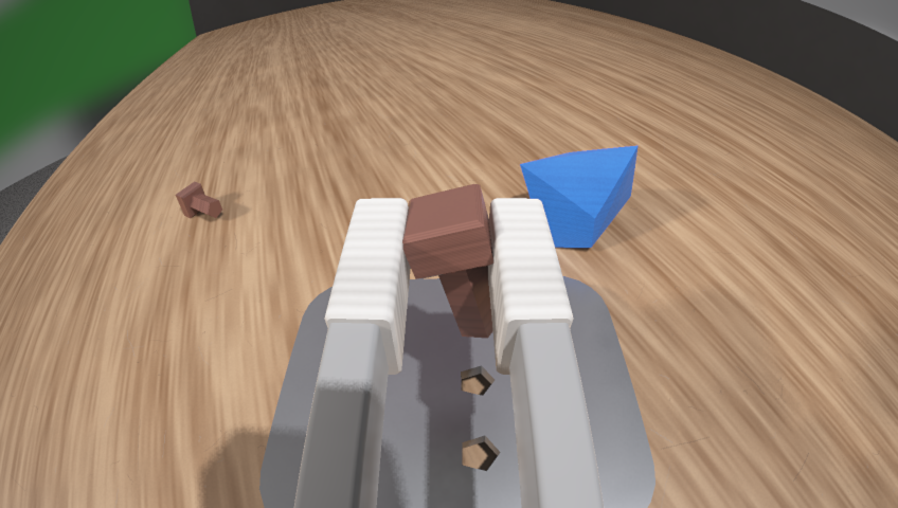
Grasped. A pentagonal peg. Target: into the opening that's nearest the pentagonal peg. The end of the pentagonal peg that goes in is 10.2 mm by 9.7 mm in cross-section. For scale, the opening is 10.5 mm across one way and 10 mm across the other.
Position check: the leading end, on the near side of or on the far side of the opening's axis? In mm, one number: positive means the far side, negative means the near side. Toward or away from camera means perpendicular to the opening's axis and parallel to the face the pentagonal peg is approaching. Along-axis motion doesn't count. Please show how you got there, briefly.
Leading end at [479, 323], opening at [476, 380]
Gap along the axis ≈ 29.3 mm
Pushed straight in, it lands at [477, 386]
Its miss has a component of 6.4 px to the near side
Scale that way ≈ 2.9 px/mm
Offset = 6.4 / 2.9 = 2.2 mm
Answer: -2.2
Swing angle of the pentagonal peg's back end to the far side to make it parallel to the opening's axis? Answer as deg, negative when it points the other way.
-2
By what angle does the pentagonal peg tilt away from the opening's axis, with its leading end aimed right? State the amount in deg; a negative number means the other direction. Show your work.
Leading end at [479, 323]
30 mm back along its center line: [444, 218]
If it were straight, that would be at [481, 218]
The difference has a component of 37.4 px left
At about 5.34 px/mm, that's 37.4 / 5.34 = 7.0 mm
Its back end leans asin(7.0 / 30) = 13° that way, so its leading end points right
Answer: 13
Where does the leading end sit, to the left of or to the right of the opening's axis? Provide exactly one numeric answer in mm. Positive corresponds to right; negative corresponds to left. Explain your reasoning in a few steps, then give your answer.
Leading end at [479, 323], opening at [476, 380]
Gap along the axis ≈ 29.3 mm
Pushed straight in, it lands at [477, 386]
Its miss has a component of 1.8 px right
Scale that way ≈ 3.44 px/mm
Offset = 1.8 / 3.44 = 0.5 mm
Answer: 0.5
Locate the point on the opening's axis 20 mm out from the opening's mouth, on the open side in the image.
[477, 339]
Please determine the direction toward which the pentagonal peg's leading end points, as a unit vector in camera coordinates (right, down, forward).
[0.27, 0.77, 0.58]
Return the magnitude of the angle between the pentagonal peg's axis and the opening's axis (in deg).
14
